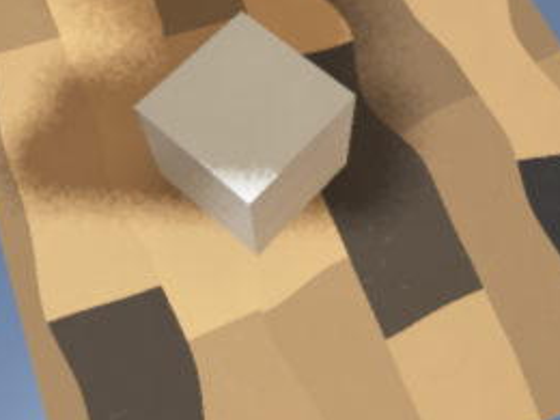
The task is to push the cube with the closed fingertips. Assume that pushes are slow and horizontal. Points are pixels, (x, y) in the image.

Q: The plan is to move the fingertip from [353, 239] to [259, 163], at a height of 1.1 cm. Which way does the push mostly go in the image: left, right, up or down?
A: left

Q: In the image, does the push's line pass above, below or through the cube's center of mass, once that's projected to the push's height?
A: Through it

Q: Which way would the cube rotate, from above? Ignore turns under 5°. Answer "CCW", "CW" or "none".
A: none
